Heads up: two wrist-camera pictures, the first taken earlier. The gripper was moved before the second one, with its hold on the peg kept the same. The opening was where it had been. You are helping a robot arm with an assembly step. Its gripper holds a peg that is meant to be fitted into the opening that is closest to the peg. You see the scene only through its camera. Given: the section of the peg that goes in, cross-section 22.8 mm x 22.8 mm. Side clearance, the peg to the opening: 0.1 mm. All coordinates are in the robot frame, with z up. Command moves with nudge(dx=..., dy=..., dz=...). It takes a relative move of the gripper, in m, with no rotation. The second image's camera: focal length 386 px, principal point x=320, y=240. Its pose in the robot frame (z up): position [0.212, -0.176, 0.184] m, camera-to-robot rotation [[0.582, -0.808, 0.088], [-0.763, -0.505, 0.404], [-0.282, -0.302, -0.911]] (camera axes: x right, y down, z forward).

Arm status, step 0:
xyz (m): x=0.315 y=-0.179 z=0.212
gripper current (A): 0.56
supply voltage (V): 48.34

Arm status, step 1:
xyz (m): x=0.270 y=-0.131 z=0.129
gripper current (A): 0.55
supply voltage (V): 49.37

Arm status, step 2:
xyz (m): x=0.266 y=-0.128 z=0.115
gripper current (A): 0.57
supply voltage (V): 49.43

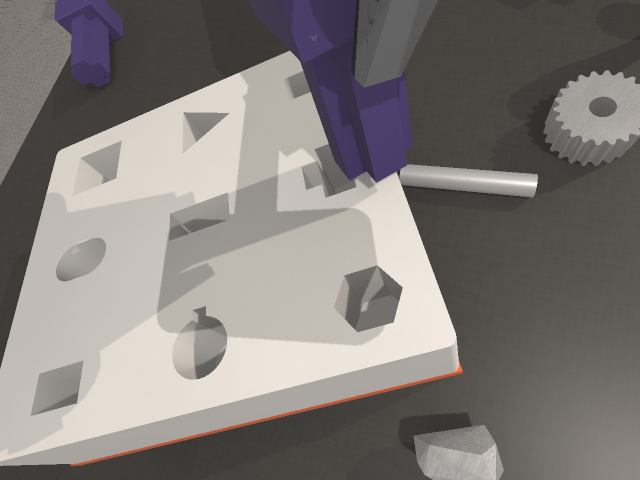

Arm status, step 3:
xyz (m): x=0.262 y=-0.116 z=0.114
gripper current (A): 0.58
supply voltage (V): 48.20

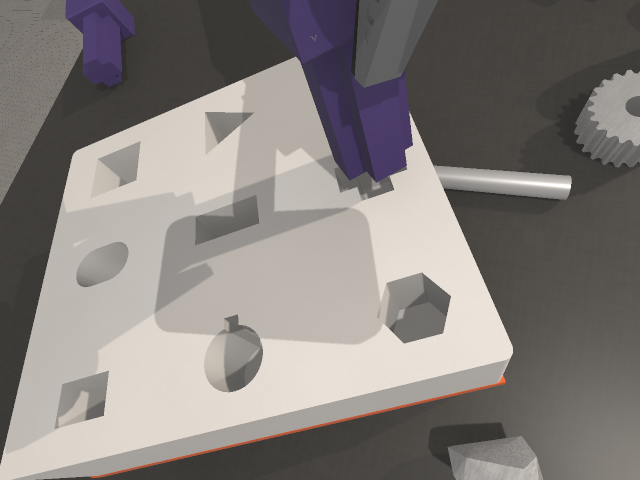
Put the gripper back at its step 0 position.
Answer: nudge(dx=0.053, dy=-0.063, dz=0.098)
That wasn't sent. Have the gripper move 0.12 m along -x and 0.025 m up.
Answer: nudge(dx=-0.120, dy=0.000, dz=0.025)
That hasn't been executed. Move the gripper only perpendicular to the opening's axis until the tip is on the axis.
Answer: nudge(dx=-0.002, dy=0.002, dz=0.000)
